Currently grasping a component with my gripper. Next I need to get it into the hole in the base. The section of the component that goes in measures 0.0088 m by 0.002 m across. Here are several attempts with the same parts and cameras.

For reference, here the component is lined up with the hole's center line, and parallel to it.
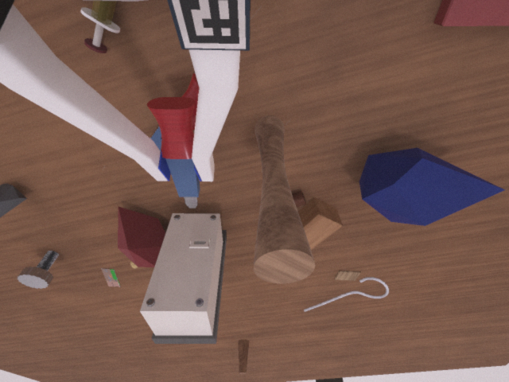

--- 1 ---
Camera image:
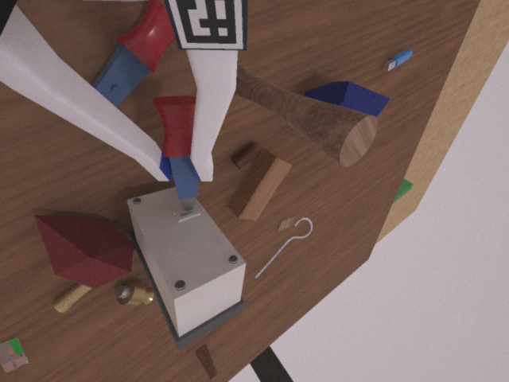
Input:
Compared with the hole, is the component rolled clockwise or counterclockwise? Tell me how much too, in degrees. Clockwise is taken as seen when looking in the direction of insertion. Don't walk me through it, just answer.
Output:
clockwise, 14°

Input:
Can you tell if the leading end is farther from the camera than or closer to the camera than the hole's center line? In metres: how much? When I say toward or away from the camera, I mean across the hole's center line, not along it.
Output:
farther, 0.0030 m

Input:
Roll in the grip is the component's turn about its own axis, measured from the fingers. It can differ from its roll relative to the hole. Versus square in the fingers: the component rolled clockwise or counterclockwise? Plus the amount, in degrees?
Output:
counterclockwise, 22°

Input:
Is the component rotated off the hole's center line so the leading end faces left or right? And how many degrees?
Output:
right, 3°

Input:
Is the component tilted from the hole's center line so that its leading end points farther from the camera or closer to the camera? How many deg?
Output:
closer, 2°
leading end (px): [189, 209]
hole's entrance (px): [187, 213]
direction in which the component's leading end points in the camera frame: [-0.07, 0.81, 0.59]
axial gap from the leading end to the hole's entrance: 0.0003 m
